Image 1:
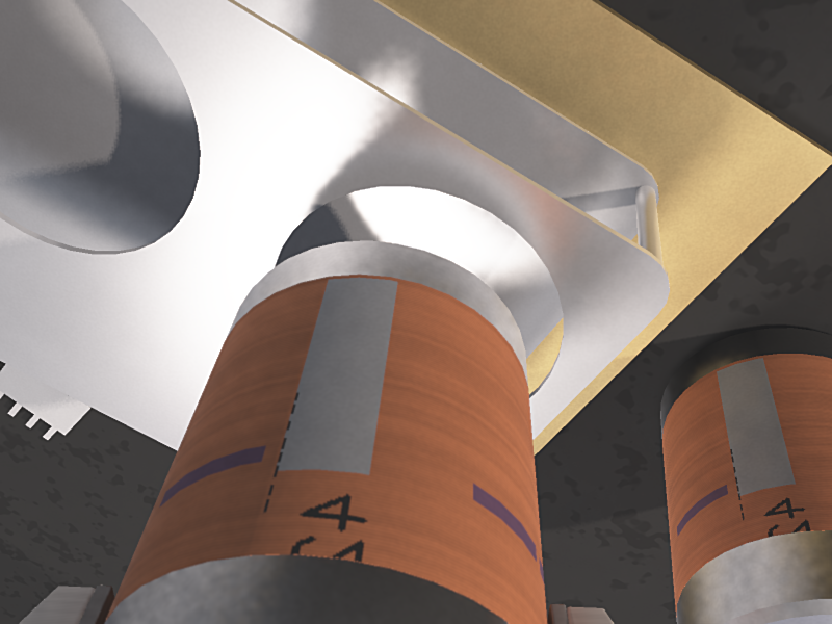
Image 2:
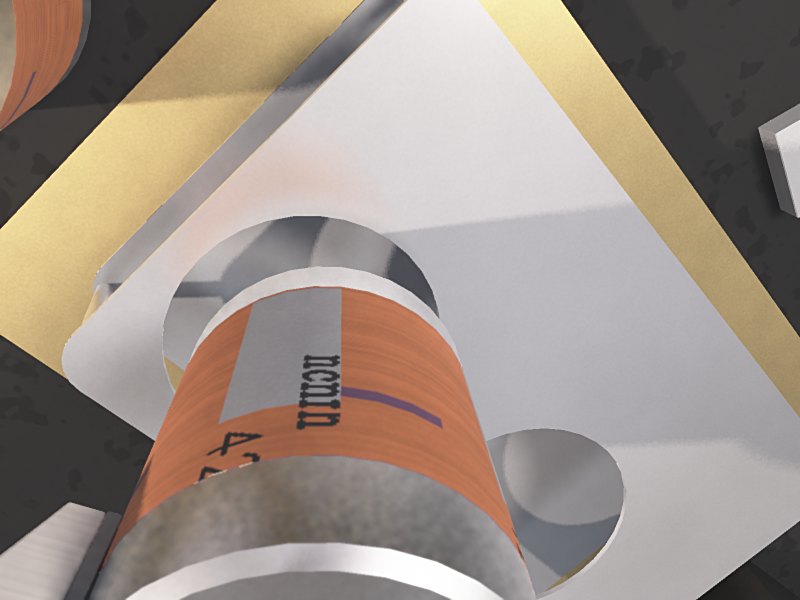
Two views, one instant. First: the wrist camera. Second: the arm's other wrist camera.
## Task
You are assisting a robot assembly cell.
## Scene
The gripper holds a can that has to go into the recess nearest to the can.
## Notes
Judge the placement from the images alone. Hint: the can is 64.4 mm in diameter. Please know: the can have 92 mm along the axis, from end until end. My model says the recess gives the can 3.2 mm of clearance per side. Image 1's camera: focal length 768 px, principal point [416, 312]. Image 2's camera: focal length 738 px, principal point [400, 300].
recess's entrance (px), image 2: [306, 347]
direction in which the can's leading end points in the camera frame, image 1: [0.06, -0.59, 0.80]
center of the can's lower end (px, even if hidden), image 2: [327, 391]
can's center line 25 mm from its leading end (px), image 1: [364, 445]
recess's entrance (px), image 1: [412, 321]

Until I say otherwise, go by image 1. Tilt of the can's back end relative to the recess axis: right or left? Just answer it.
right

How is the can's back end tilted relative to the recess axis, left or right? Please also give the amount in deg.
8° right
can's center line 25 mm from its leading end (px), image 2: [325, 451]
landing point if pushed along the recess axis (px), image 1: [395, 315]
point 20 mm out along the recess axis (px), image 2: [313, 388]
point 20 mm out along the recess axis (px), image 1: [394, 375]
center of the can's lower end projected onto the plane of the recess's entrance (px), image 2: [320, 355]
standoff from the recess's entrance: 17.7 mm
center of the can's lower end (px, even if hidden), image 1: [378, 361]
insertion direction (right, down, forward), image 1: [0.20, -0.58, 0.79]

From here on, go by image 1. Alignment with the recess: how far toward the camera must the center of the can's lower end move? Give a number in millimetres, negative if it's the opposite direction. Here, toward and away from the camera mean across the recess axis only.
-0.1

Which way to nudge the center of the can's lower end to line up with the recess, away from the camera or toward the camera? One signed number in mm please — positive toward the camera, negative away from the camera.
-0.1
